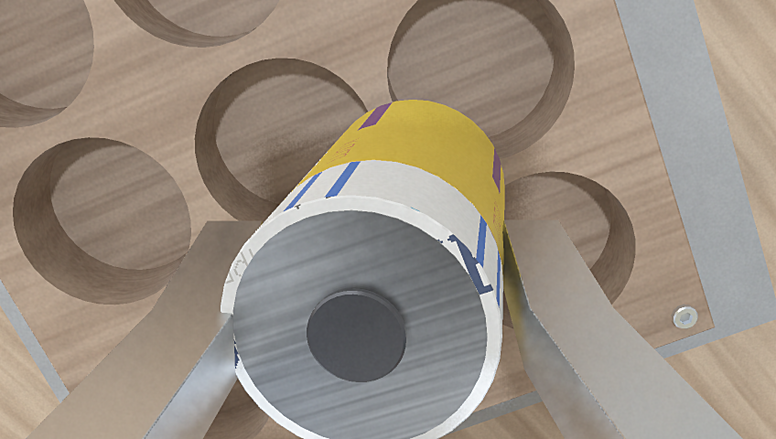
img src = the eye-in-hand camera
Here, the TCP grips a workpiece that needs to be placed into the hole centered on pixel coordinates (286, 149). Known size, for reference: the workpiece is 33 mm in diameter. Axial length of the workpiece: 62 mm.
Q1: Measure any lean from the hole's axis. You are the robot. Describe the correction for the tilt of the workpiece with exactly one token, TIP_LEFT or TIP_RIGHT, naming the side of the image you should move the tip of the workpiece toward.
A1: TIP_LEFT

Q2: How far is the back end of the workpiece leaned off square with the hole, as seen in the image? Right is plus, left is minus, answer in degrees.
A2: -8°

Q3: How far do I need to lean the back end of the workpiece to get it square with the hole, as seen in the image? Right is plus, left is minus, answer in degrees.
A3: 8°

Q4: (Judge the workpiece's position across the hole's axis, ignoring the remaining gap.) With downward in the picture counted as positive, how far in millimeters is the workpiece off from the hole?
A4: +4.7 mm

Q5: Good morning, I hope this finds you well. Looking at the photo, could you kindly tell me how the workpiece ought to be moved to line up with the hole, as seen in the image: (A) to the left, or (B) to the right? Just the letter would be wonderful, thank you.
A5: A

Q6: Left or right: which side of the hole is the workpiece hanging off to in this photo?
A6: right
